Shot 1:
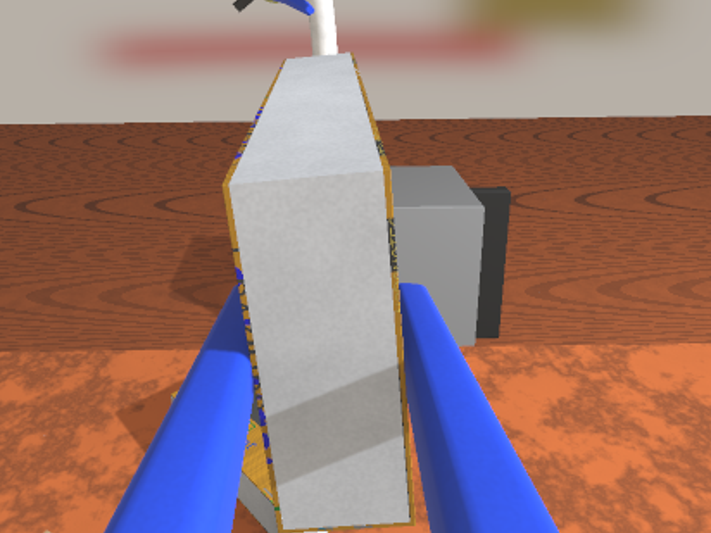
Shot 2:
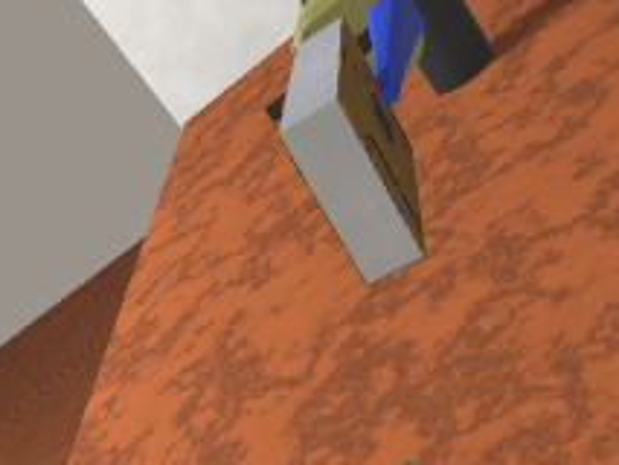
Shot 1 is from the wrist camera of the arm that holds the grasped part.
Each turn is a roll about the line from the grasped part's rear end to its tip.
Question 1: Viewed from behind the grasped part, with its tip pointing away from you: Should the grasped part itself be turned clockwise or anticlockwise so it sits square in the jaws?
clockwise
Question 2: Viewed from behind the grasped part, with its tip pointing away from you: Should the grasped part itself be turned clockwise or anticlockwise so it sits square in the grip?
clockwise
